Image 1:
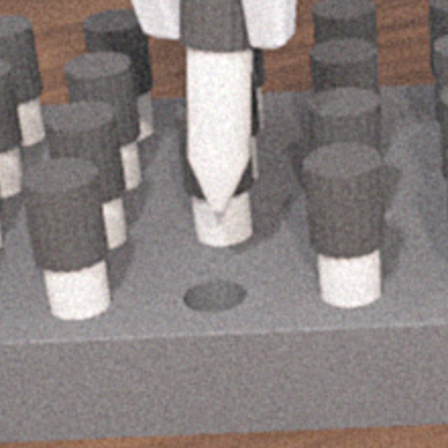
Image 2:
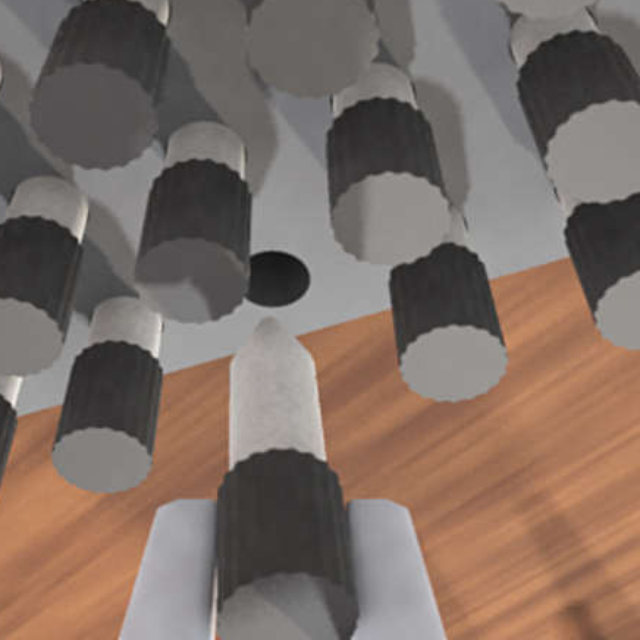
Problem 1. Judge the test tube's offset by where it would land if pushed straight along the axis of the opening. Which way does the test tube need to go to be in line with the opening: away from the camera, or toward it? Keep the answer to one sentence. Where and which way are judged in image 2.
It needs to go away from the camera.
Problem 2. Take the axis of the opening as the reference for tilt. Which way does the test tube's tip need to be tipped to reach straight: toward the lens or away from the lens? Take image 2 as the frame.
Toward the lens, by 8°.
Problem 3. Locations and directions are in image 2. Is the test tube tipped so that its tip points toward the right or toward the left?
Its tip points toward the left.
